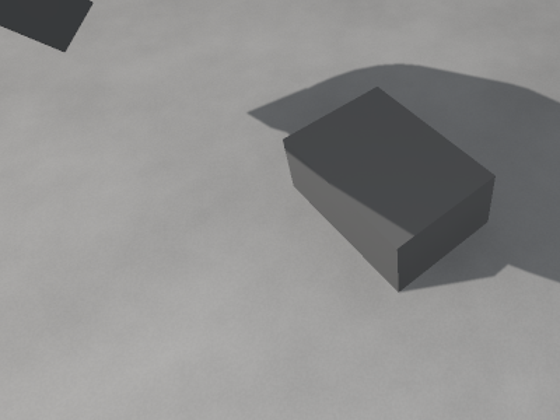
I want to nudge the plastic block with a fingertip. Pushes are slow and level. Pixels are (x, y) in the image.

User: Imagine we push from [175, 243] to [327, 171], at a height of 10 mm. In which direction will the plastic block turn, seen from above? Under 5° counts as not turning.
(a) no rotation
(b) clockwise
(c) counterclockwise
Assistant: b

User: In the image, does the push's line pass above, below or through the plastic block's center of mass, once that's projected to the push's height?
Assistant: Above it

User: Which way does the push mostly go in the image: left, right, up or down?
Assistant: right
